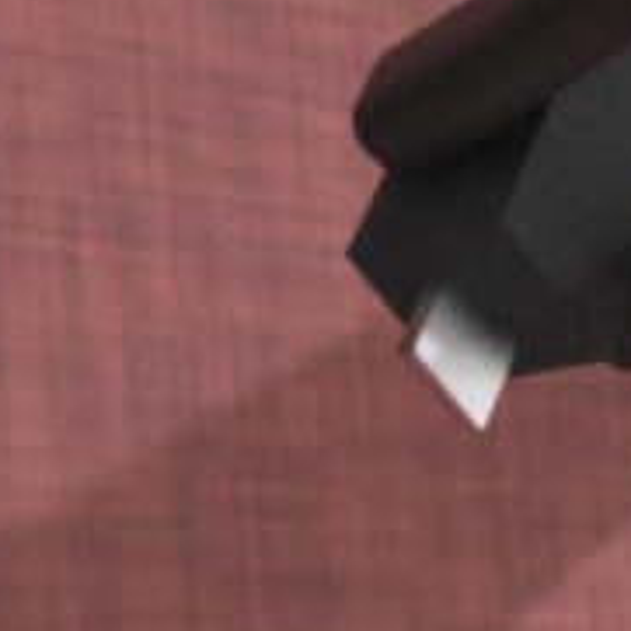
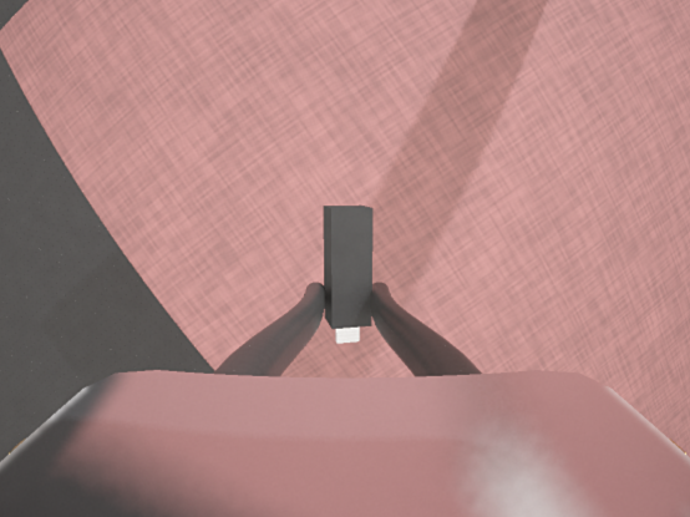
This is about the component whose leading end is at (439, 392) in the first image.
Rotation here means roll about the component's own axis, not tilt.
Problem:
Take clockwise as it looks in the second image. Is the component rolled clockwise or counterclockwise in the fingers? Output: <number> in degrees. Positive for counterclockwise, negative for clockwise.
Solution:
14

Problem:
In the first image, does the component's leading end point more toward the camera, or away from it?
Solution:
toward
